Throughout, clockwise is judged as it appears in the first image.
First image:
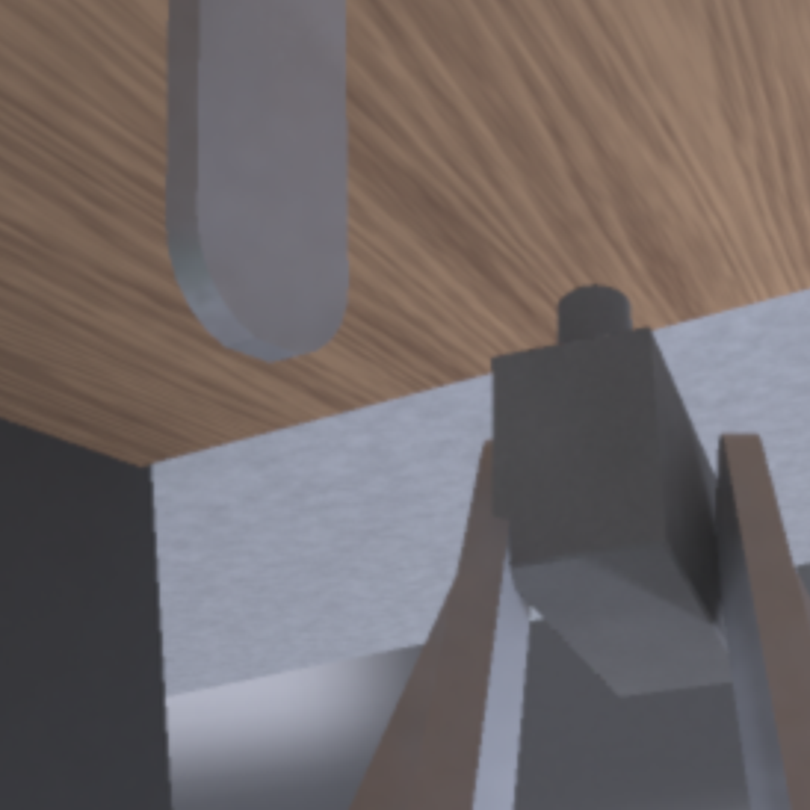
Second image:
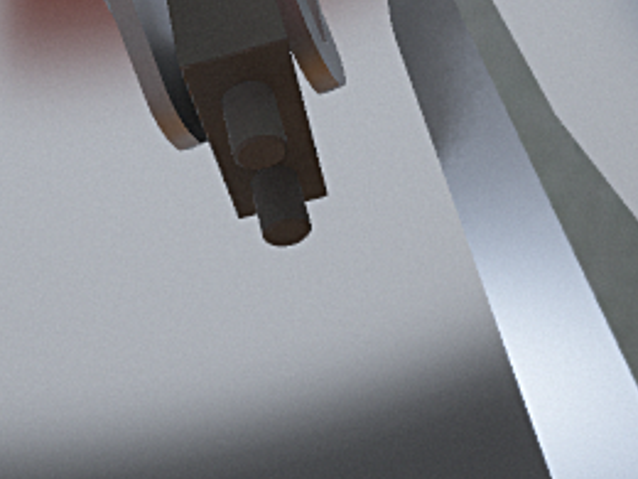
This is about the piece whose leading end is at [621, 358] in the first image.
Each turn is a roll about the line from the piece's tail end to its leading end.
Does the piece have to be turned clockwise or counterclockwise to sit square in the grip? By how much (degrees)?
Clockwise, 14 degrees
